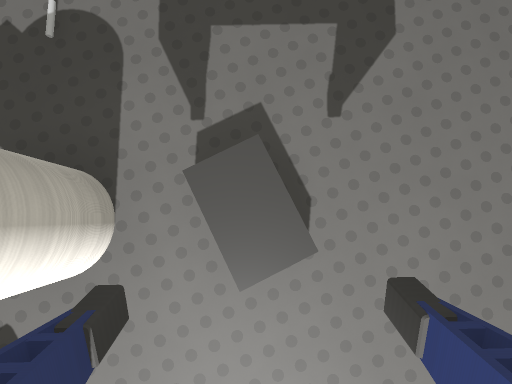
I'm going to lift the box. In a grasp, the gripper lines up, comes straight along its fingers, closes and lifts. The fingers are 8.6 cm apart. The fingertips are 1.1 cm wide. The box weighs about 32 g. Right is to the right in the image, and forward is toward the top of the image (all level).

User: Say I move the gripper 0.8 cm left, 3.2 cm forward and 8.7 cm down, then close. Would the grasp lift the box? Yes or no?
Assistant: Yes

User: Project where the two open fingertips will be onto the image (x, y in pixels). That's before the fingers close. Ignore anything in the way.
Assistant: [182, 211] and [306, 208]

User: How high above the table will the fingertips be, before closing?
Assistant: 0.8 cm

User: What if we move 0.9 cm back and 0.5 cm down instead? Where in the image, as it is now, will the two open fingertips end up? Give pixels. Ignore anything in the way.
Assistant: [133, 322] and [378, 315]

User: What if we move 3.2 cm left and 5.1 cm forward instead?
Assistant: [44, 153] and [287, 147]

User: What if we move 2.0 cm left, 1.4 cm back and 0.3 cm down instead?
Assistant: [68, 342] and [322, 335]

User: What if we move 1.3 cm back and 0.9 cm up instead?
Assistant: [109, 359] and [403, 351]

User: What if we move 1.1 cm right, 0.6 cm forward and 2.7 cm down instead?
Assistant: [184, 268] and [378, 263]

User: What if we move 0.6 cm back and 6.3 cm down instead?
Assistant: [181, 277] and [329, 273]

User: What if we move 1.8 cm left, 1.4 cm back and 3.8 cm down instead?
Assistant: [128, 306] and [308, 301]

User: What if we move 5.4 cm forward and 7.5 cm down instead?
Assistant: [189, 177] and [321, 174]
